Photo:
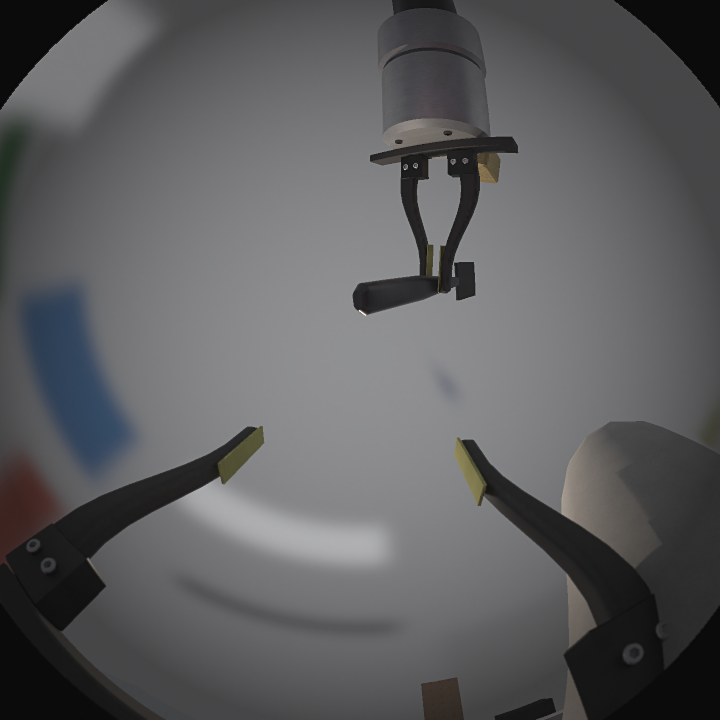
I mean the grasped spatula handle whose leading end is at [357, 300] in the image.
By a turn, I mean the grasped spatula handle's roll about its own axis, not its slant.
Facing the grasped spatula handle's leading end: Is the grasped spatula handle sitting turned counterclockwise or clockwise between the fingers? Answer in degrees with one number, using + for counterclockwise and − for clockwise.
8
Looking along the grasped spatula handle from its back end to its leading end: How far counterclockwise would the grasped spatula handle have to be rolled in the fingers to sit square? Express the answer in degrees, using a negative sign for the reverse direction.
8
